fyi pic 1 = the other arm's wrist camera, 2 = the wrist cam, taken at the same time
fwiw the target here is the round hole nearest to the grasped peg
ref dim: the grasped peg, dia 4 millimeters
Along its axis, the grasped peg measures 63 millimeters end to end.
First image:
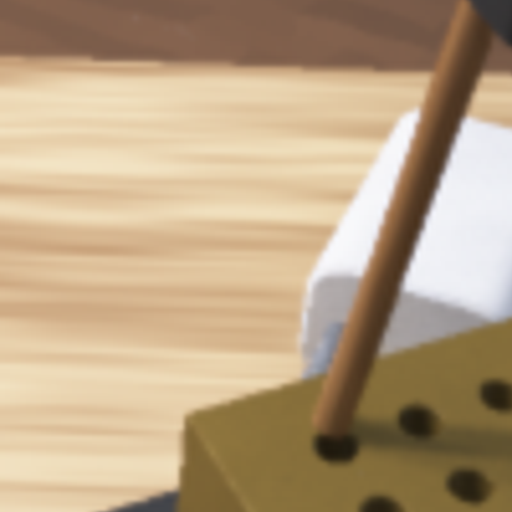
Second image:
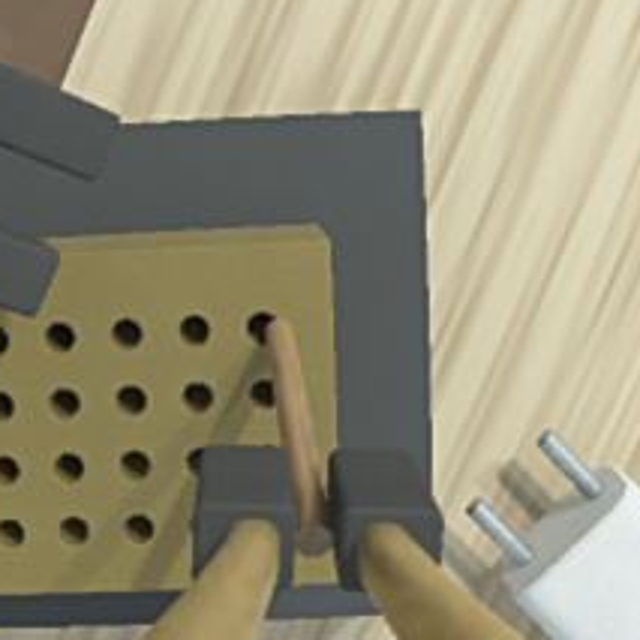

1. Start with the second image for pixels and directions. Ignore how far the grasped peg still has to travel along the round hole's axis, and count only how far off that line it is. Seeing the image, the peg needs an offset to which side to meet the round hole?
The left
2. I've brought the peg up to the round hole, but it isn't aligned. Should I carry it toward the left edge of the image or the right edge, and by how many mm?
The left edge, 2.6 mm
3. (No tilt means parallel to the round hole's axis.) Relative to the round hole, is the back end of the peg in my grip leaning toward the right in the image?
Yes
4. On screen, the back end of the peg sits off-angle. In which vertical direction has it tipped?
Down
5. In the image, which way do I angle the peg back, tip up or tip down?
Tip down
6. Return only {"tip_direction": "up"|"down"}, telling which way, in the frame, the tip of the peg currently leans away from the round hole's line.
{"tip_direction": "up"}
